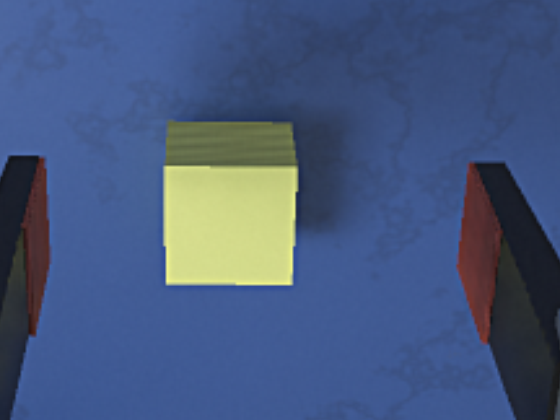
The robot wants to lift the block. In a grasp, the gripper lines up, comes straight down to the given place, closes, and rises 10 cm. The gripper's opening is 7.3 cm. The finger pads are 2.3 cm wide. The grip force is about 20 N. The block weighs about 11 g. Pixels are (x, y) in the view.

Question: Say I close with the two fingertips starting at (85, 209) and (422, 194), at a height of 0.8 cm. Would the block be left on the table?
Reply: No
